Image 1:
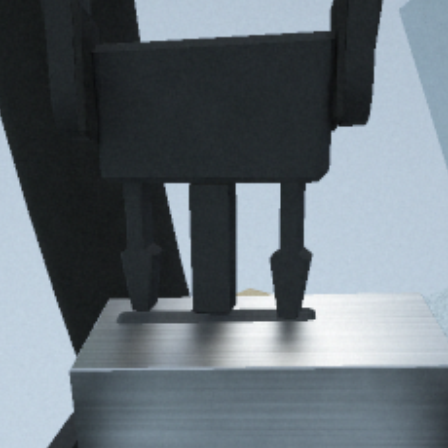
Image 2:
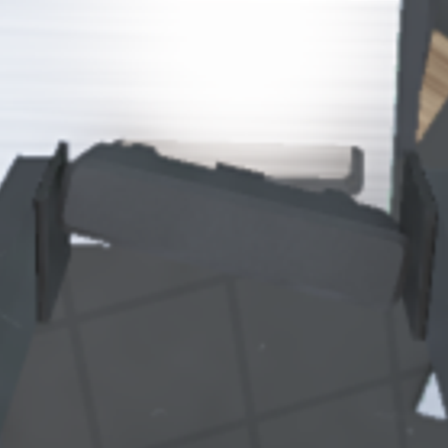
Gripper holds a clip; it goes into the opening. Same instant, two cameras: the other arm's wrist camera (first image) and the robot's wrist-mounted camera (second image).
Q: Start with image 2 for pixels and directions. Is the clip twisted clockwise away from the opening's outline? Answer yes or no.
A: Yes
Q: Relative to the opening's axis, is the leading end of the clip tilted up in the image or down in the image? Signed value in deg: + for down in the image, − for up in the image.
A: 0
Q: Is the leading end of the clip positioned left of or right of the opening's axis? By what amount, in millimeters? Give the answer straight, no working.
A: right, 0.1 mm
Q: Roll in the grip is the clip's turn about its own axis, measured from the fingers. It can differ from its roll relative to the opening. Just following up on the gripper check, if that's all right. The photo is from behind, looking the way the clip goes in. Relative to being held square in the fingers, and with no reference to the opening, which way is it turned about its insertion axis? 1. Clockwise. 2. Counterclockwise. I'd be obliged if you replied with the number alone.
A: 1
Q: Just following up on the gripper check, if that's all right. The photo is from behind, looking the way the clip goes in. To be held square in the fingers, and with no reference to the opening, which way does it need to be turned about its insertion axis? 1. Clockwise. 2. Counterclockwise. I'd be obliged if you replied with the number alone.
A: 2
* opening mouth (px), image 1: [215, 315]
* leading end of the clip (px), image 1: [215, 310]
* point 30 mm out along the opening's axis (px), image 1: [210, 130]
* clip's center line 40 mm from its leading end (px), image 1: [210, 55]
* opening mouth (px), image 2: [235, 167]
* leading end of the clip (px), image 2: [235, 186]
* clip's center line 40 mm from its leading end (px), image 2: [231, 230]
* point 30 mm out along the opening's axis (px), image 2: [233, 195]
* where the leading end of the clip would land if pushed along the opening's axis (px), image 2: [235, 185]
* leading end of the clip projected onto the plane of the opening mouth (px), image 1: [215, 311]
